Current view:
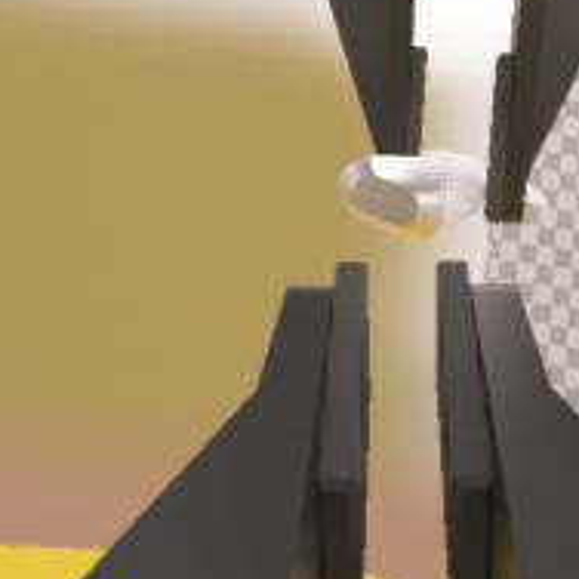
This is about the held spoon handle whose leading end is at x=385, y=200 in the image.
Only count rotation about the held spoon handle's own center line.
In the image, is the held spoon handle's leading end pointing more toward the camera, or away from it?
Toward
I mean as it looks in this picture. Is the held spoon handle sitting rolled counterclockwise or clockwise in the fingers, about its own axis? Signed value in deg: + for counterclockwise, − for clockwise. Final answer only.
-19
